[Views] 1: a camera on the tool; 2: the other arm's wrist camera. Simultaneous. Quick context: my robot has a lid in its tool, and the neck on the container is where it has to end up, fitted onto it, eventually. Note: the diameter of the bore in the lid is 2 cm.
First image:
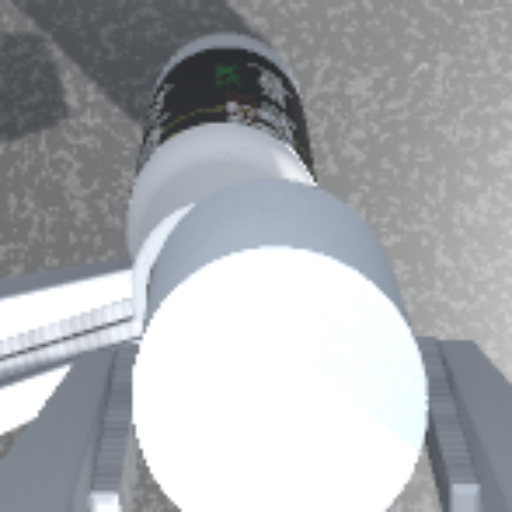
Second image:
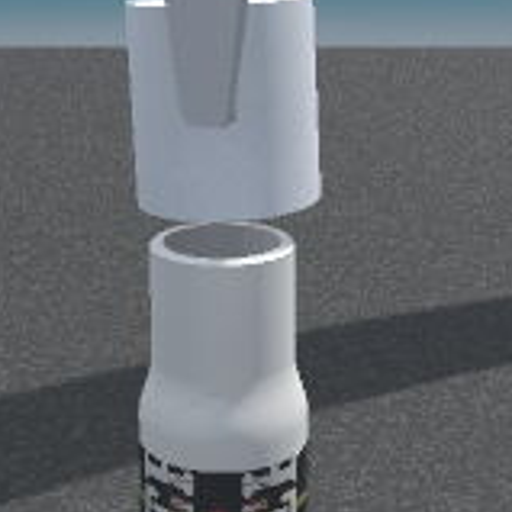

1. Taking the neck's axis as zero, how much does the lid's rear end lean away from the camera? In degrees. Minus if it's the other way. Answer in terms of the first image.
-2.6

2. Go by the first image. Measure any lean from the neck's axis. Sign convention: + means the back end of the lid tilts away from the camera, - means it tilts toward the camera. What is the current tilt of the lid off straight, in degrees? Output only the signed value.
-2.6
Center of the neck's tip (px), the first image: (222, 295)
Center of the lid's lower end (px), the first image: (272, 304)
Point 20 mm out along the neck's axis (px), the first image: (221, 369)
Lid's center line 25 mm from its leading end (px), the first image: (278, 390)
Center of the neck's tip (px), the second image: (222, 240)
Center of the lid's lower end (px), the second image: (229, 199)
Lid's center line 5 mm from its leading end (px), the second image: (227, 162)
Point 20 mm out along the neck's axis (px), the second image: (221, 88)
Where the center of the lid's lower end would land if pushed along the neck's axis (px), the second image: (229, 229)
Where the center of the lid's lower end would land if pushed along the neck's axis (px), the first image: (271, 290)

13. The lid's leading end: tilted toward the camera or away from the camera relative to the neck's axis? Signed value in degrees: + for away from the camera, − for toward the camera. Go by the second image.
-0.7
